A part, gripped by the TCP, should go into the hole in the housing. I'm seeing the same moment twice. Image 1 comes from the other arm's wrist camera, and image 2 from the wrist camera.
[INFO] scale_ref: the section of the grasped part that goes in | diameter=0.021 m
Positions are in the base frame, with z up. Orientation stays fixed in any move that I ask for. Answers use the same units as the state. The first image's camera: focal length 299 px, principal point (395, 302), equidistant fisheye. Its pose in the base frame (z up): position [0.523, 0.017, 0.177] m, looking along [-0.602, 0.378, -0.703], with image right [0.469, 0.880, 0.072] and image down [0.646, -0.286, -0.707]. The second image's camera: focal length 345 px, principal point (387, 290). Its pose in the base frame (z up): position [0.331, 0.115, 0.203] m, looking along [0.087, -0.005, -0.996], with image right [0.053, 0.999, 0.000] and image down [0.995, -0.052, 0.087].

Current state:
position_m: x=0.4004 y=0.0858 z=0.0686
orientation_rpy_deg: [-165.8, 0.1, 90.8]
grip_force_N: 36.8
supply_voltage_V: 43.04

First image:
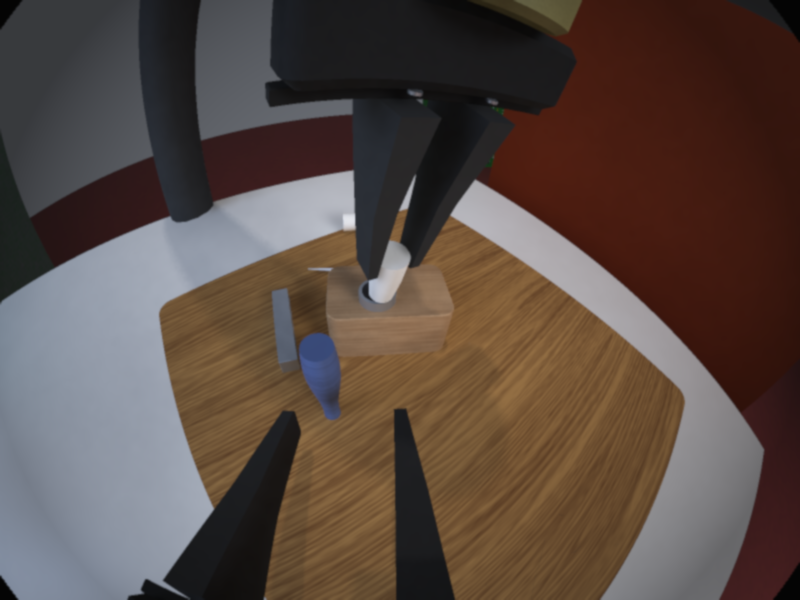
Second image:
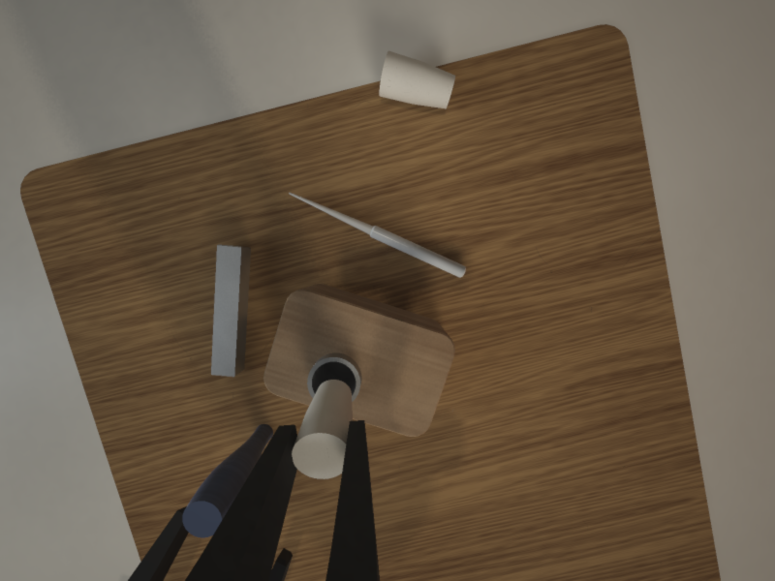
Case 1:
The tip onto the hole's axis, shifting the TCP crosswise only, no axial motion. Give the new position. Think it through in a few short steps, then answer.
Now at x=0.4004 y=0.0858 z=0.0686
Move by x=-0.0048 y=-0.0002 z=0.0000
x: 0.4004 - 0.0048 = 0.3956
y: 0.0858 - 0.0002 = 0.0856
z: 0.0686 + 0.0000 = 0.0686
=> x=0.3956 y=0.0856 z=0.0686
